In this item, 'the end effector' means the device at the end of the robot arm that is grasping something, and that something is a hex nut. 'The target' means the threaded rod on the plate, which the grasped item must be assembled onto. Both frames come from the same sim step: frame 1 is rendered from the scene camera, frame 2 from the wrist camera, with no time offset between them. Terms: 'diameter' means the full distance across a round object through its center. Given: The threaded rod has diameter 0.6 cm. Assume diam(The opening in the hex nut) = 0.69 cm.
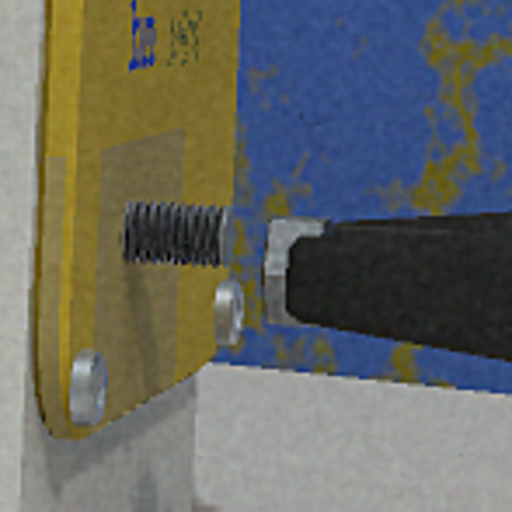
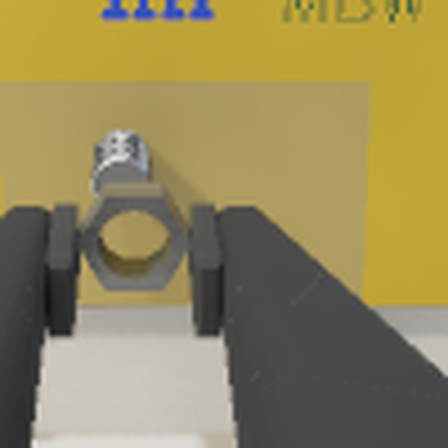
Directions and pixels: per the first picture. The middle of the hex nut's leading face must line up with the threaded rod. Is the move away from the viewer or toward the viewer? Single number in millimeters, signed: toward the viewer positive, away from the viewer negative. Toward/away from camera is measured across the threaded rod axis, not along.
+1.7

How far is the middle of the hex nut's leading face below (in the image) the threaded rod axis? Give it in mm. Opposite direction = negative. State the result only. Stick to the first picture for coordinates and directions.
+2.7

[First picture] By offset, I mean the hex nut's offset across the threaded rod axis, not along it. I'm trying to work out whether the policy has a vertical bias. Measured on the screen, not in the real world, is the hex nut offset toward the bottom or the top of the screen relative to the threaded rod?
Bottom
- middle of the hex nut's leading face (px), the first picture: (271, 268)
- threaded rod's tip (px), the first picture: (229, 237)
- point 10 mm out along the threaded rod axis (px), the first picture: (336, 243)
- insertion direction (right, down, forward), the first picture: [-0.98, -0.04, 0.18]
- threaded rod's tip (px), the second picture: (120, 185)
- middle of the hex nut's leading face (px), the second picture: (134, 225)
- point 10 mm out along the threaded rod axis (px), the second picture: (119, 221)
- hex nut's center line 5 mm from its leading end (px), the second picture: (134, 245)
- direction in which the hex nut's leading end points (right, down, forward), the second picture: [0.00, -0.22, 0.98]
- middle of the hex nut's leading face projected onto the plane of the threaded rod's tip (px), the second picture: (134, 212)
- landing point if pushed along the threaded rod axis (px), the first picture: (231, 266)
